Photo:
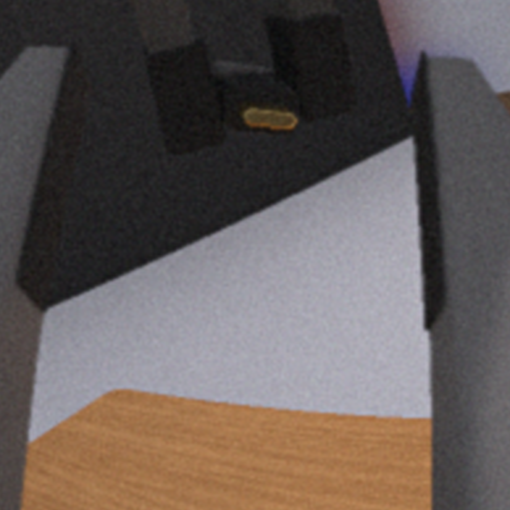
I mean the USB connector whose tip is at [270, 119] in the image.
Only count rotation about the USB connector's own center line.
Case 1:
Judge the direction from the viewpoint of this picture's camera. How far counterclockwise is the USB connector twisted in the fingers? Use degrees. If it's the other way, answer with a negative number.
-21

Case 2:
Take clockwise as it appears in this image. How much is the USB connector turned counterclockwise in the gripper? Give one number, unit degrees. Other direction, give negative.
-21

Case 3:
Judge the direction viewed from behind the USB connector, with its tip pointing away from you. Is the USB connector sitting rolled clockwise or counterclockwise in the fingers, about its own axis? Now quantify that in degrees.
Counterclockwise, 21°

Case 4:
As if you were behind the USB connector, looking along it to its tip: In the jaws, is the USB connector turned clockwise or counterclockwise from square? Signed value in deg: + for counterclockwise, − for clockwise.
21

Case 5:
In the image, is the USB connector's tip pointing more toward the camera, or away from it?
Toward
